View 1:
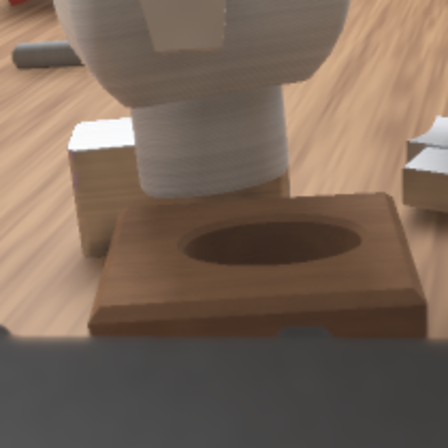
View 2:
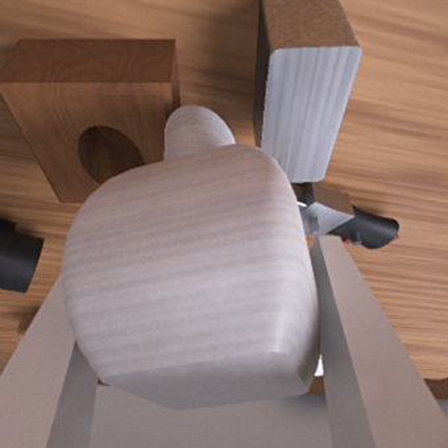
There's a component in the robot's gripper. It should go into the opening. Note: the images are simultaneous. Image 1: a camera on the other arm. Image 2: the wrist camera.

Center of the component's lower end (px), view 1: (216, 179)
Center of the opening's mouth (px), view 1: (272, 238)
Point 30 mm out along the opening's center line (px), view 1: (260, 50)
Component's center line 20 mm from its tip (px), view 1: (203, 70)
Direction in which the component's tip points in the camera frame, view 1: [0.09, 0.90, 0.43]
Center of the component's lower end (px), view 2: (201, 142)
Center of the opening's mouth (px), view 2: (111, 164)
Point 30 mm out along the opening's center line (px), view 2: (87, 269)
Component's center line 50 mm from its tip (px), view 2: (216, 362)
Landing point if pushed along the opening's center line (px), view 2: (201, 140)
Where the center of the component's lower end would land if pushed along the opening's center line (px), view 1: (216, 183)
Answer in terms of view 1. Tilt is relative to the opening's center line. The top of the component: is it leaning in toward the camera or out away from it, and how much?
Out away from the camera, 3.7 degrees
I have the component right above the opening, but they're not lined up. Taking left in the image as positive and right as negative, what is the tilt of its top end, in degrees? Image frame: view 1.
1.9°
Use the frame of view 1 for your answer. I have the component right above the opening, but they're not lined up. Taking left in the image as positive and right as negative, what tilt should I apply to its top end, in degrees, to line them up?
-1.9°
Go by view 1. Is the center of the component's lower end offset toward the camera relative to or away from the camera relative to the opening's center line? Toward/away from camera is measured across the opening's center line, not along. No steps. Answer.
Away
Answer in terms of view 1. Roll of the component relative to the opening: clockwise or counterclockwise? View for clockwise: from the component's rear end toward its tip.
Counterclockwise
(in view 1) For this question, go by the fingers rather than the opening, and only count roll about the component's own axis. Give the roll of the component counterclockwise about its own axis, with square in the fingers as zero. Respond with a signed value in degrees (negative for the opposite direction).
16.6
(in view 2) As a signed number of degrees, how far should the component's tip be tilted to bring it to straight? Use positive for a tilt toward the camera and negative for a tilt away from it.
+2.7°
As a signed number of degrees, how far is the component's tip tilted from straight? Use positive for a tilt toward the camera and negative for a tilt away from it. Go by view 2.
-2.7°
